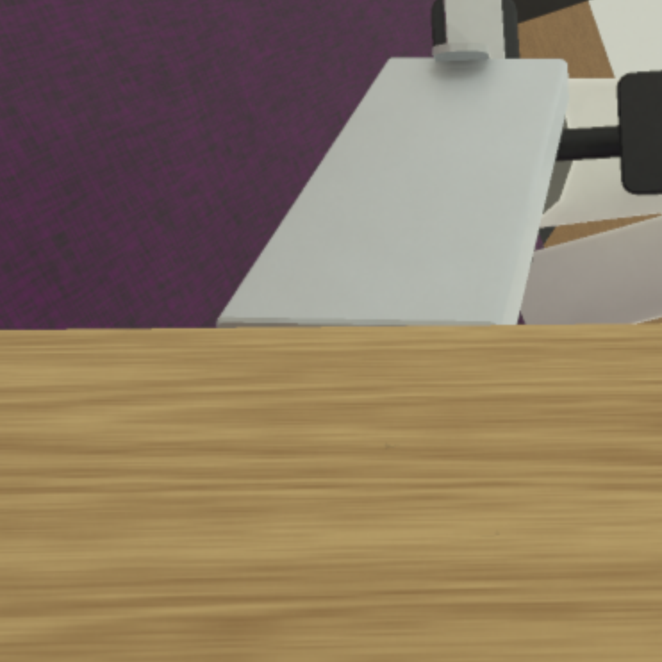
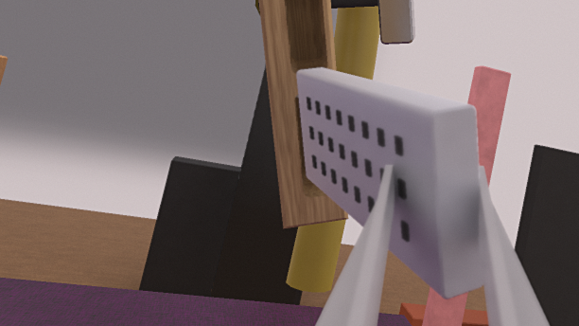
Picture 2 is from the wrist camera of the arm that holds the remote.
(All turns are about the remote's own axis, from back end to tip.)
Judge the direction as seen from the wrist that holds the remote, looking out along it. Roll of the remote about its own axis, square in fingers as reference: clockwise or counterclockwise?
counterclockwise
